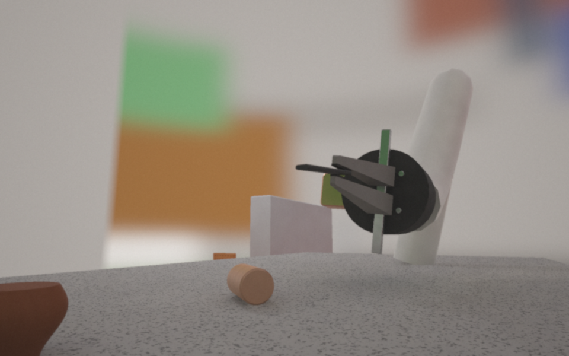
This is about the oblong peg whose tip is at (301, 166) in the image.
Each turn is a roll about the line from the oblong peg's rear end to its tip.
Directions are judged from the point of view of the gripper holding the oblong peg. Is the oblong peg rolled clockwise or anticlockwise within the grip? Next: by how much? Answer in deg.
Clockwise, 7 degrees
